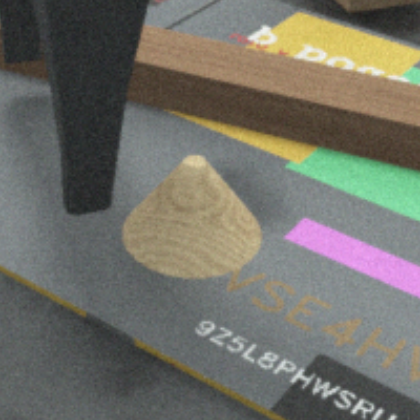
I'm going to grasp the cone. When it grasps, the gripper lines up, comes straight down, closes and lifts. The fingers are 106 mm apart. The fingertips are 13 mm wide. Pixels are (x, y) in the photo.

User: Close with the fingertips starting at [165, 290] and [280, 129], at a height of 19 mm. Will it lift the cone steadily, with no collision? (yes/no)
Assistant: no
